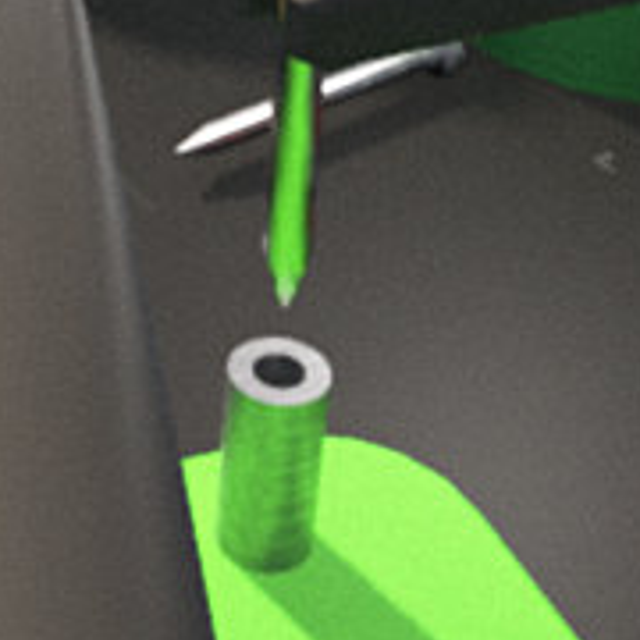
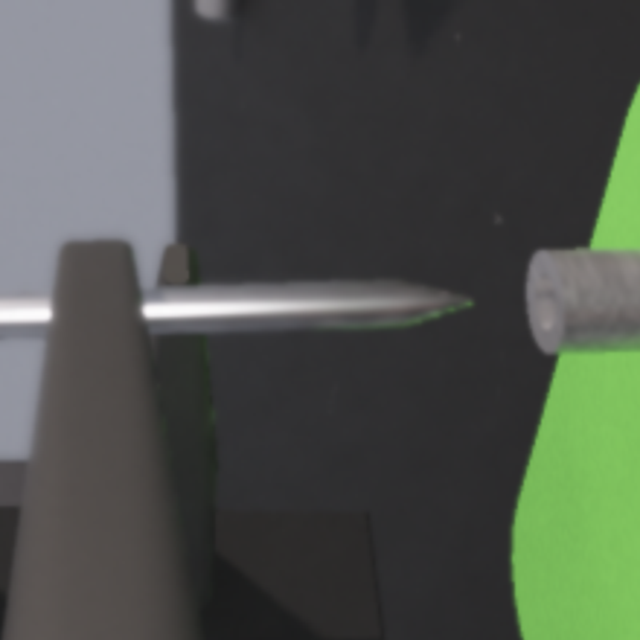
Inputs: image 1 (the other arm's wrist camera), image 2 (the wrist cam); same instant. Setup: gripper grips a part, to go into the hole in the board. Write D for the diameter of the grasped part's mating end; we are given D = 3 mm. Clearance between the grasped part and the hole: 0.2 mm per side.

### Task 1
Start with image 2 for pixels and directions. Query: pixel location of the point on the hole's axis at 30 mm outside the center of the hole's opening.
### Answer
[77, 312]
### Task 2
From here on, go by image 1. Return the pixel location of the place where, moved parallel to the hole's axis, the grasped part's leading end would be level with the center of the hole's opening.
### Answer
[278, 366]
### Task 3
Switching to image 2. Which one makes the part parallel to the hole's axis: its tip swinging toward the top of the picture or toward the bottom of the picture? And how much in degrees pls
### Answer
1° down
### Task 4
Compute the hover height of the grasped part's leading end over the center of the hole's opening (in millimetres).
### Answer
4.9
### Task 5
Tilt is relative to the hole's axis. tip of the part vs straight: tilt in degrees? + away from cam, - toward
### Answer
-7°
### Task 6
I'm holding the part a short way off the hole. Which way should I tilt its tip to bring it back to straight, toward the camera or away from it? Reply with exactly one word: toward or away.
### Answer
away
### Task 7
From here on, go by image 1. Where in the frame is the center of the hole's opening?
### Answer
[279, 370]
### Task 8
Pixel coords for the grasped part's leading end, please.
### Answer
[284, 304]
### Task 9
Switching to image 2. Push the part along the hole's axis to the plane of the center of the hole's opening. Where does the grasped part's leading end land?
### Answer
[547, 299]
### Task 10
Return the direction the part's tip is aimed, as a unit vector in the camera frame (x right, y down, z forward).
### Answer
[1.00, -0.04, -0.05]
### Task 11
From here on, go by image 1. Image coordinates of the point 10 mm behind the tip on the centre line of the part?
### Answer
[291, 182]
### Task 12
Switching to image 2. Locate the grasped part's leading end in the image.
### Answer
[471, 300]
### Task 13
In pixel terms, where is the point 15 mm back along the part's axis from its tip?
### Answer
[235, 308]
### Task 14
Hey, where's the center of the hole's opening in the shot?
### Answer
[545, 301]
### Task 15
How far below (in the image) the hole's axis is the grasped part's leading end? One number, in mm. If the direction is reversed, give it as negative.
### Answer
-0.2
